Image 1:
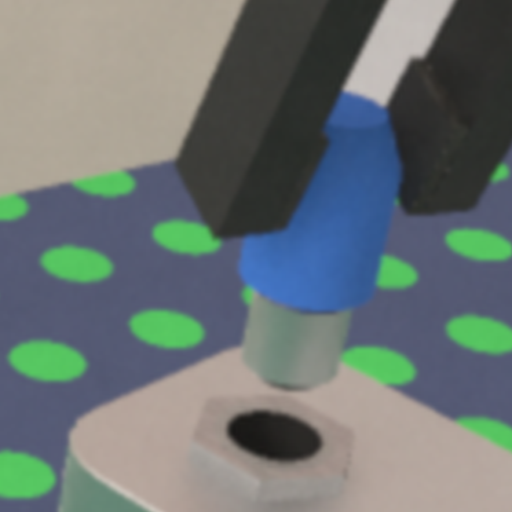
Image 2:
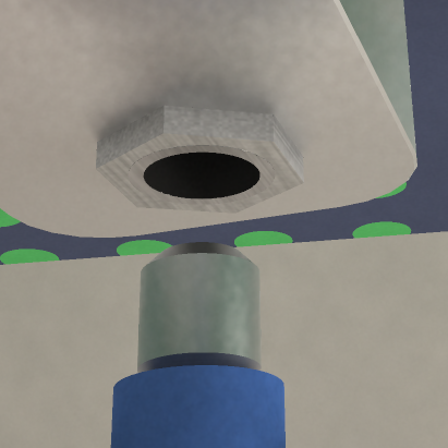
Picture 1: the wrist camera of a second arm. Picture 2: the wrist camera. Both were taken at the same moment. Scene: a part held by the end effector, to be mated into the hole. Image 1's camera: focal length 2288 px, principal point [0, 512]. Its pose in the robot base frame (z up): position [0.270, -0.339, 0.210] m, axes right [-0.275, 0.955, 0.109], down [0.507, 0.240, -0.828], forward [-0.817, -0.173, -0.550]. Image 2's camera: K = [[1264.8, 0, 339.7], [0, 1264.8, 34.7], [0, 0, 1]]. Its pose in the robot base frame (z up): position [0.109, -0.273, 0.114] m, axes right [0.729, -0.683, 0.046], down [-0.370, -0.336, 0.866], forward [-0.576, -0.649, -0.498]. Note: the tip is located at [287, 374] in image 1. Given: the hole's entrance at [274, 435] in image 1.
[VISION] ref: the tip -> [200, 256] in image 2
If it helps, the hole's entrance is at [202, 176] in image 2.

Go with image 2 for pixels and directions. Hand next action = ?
It's lined up and straight, so push it straight in.
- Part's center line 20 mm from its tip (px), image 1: [315, 234]
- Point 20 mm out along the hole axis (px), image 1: [302, 301]
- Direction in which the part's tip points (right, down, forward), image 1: [-0.11, 0.83, 0.55]
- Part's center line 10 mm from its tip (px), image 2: [199, 349]
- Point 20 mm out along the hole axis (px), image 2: [200, 355]
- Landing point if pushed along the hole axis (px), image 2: [201, 176]
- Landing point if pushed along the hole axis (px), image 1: [274, 435]
